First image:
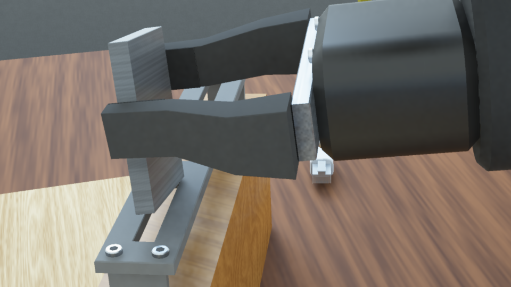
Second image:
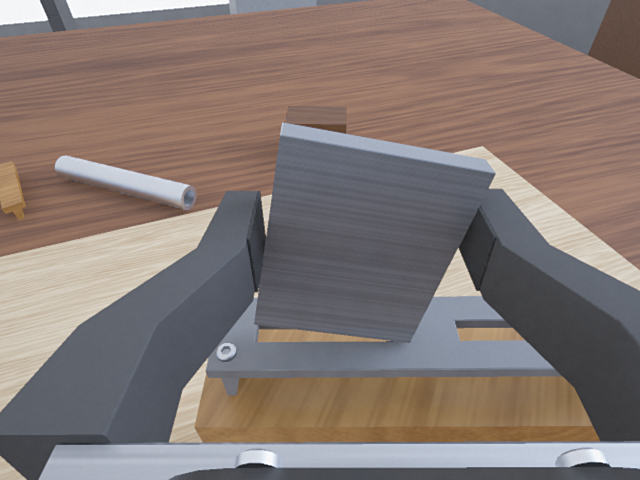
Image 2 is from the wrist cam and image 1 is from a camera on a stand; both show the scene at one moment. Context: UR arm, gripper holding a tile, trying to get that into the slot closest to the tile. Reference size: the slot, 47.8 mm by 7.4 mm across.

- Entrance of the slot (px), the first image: (158, 207)
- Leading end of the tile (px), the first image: (161, 194)
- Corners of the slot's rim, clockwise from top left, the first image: (162, 177), (181, 177), (154, 241), (132, 240)
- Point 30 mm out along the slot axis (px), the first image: (150, 132)
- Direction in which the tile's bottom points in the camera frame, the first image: [0.13, 0.97, 0.21]
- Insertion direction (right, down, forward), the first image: [0.04, 0.91, 0.42]
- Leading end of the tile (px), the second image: (333, 325)
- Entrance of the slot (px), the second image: (332, 330)
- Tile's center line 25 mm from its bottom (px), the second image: (352, 264)
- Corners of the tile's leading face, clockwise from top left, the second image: (256, 307), (405, 326), (409, 343), (253, 324)
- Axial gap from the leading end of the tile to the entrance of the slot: 5 mm
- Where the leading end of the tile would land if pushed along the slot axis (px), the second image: (332, 335)
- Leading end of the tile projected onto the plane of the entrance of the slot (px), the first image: (163, 207)
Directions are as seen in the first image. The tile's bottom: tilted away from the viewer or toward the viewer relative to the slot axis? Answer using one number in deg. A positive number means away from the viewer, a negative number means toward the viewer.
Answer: -13.0
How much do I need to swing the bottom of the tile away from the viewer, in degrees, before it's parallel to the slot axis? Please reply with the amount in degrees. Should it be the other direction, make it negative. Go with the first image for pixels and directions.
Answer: 13.0
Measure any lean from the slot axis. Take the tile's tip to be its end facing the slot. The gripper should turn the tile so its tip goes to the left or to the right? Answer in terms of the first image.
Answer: So the tip goes to the left.
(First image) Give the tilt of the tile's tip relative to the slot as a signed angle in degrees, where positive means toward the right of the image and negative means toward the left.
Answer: +3.2°
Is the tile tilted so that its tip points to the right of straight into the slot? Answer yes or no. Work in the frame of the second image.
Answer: no
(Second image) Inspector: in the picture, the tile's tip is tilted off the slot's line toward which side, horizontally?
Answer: Left
